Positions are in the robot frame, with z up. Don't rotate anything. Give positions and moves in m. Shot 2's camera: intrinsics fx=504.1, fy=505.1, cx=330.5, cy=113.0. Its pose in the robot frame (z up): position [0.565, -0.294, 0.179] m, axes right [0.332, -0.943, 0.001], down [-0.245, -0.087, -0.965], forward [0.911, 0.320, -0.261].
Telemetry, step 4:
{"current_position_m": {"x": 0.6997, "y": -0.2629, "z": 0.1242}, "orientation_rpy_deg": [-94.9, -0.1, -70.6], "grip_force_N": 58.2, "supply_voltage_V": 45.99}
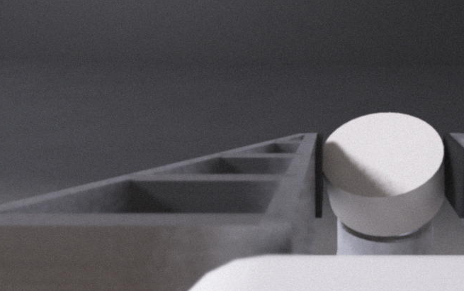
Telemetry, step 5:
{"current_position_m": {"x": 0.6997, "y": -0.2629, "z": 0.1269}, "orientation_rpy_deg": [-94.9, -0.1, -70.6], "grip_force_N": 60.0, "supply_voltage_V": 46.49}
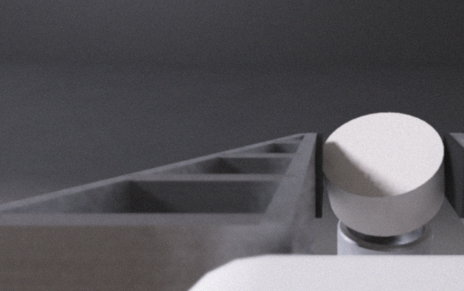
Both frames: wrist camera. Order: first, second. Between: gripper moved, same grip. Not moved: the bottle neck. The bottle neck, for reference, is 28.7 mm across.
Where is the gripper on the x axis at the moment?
0.6997 m
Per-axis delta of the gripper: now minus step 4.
{"x": 0.0000, "y": 0.0000, "z": 0.0027}
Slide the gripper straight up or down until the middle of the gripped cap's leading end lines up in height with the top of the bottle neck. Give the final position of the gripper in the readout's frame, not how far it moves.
{"x": 0.6997, "y": -0.2629, "z": 0.1154}
